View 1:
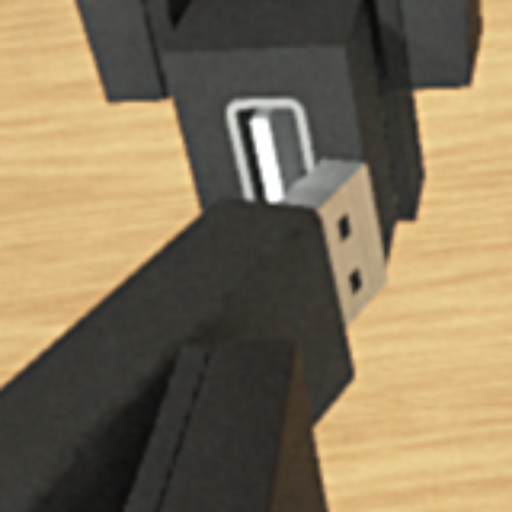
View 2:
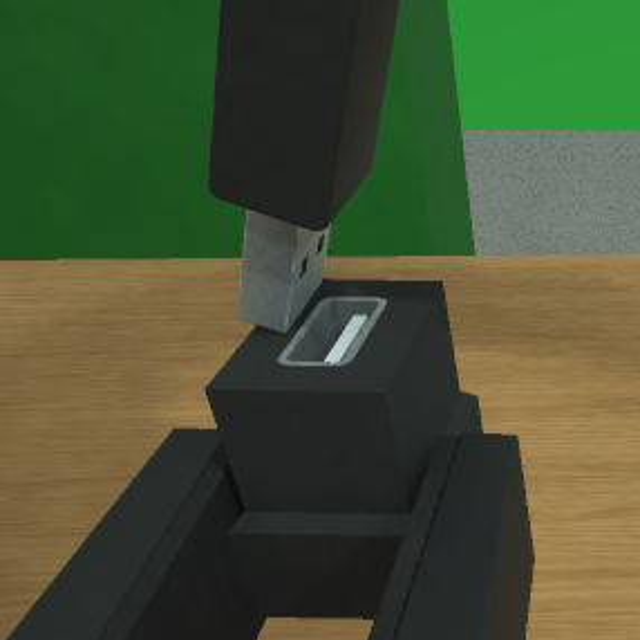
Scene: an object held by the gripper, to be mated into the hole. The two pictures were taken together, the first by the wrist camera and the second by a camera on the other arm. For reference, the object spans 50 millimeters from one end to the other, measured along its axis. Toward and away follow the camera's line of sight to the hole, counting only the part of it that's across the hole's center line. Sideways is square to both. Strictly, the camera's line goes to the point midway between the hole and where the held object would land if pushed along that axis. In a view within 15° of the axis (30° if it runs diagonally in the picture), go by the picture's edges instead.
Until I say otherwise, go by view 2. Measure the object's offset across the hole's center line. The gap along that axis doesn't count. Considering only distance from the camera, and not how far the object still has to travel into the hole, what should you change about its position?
Move it closer to the camera

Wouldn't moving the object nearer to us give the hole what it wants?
Yes

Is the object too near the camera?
No

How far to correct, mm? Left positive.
-4.1 mm

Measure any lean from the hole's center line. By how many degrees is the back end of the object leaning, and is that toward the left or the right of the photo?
18.3°, toward the right.

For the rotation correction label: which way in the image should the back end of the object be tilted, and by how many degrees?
Left, 18.3°

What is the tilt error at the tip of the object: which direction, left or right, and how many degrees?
Left, 18.3°
